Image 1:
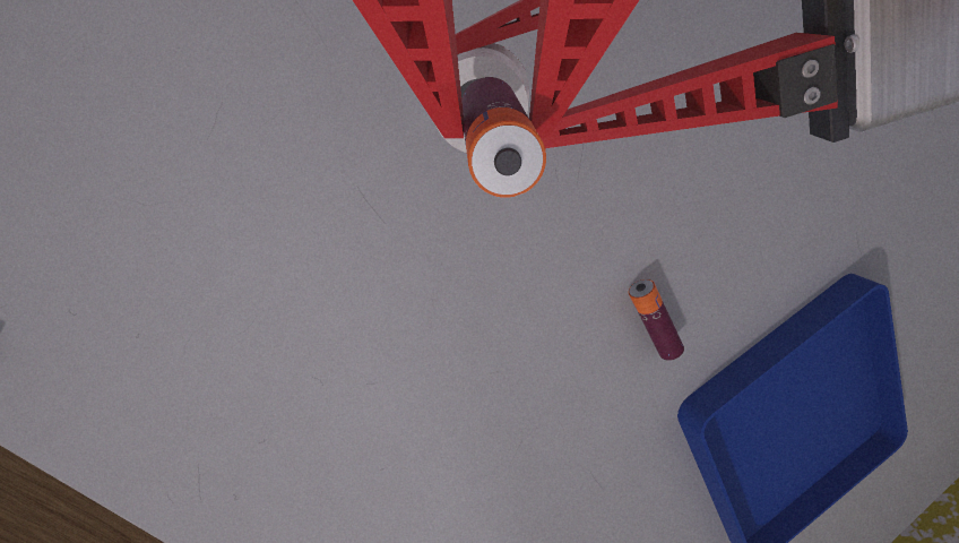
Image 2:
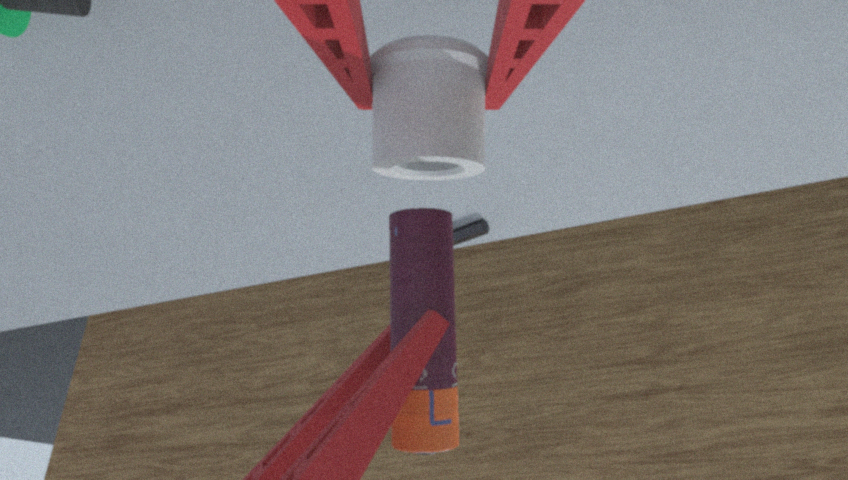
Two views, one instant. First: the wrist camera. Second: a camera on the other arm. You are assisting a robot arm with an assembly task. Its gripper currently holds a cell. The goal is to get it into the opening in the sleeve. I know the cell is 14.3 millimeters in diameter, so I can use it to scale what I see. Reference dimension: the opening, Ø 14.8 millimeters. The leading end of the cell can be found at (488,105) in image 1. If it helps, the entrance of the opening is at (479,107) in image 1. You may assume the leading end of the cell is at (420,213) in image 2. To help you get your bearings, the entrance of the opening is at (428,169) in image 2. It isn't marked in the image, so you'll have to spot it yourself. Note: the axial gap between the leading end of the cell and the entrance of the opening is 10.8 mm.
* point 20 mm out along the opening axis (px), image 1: (477,123)
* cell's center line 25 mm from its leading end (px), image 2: (422,326)
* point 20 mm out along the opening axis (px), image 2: (428,255)
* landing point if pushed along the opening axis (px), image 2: (421,166)
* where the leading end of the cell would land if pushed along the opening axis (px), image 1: (489,97)
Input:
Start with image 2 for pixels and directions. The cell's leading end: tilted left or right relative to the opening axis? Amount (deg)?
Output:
1 degree left
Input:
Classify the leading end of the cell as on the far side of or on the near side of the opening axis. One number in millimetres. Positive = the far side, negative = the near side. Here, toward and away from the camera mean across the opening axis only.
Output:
-3.2
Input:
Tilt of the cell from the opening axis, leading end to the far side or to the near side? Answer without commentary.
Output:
far side
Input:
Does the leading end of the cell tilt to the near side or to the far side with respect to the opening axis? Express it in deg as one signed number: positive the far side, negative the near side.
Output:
+4
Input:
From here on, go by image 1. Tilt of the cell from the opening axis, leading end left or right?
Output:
left
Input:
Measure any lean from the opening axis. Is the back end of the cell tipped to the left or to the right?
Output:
right
